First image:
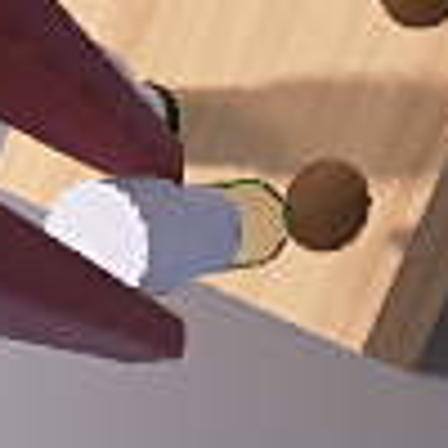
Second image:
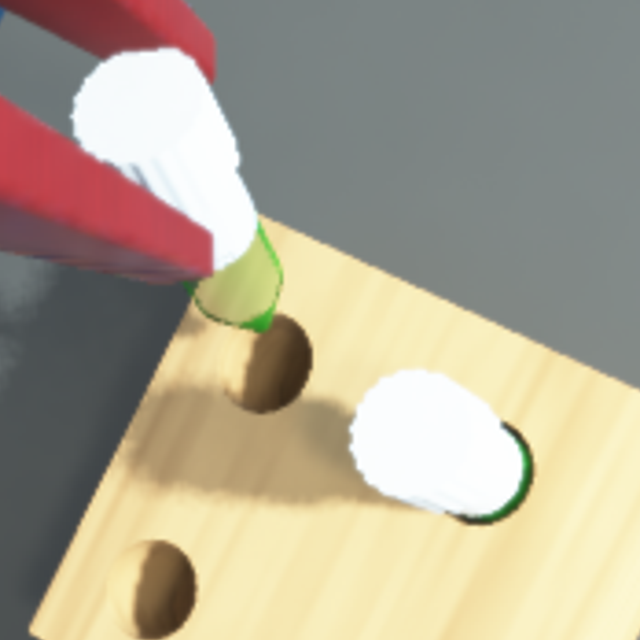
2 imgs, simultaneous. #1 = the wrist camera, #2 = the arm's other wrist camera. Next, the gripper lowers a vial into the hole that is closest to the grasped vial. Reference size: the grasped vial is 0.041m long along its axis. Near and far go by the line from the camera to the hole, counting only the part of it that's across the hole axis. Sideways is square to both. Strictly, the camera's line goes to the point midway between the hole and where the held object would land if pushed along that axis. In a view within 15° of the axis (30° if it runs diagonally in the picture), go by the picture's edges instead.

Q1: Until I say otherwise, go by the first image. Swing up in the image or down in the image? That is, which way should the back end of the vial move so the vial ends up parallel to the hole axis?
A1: Up
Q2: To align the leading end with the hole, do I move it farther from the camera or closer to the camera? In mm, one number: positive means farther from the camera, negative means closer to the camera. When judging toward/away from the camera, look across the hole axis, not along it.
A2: -0.5
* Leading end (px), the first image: (287, 218)
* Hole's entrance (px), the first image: (326, 205)
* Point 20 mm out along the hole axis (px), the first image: (265, 168)
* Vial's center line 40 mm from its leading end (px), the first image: (102, 242)
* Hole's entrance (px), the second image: (264, 362)
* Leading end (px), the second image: (260, 322)
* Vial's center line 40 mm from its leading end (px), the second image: (143, 112)
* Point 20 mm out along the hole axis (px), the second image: (188, 321)
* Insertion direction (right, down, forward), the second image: [0.38, 0.12, 0.92]
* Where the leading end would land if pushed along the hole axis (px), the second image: (285, 337)
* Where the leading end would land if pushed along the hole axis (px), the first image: (308, 229)
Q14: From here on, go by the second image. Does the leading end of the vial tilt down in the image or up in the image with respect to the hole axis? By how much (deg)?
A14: Down, 16°
